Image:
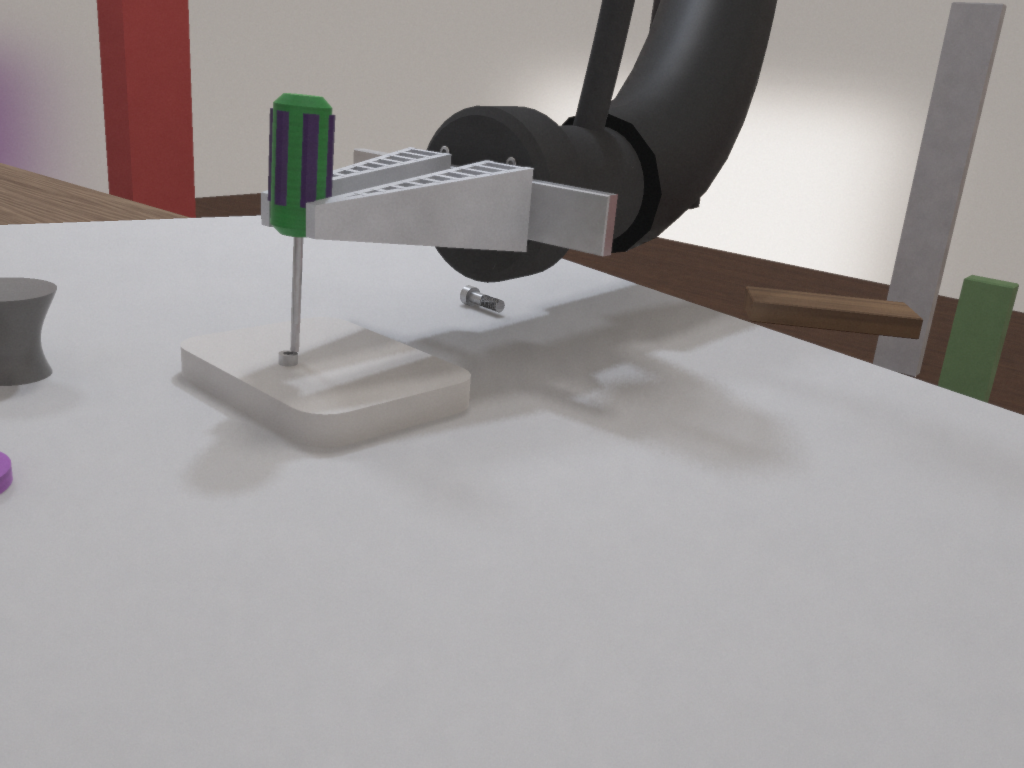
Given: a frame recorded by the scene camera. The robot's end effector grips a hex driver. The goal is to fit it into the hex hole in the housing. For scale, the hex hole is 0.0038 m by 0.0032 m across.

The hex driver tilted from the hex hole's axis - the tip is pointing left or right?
Left
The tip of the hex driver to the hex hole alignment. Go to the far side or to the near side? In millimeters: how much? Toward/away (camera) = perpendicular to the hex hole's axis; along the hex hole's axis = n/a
2 mm to the near side
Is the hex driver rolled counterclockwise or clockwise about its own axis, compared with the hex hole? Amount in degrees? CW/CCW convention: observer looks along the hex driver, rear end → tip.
Hard to tell from this view: somewhere between 5 degrees clockwise and 44 degrees counterclockwise. I'd look again from closer, or from another side.
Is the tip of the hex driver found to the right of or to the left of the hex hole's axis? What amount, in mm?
2 mm right
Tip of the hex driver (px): (294, 351)
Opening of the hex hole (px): (288, 353)
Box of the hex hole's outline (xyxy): [283, 351, 293, 354]
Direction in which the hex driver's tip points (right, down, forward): [-0.10, 0.95, 0.30]
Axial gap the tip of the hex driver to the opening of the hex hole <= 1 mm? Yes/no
Yes
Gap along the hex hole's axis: 0 mm
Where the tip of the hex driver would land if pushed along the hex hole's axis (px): (294, 351)
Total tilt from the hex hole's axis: 2 degrees
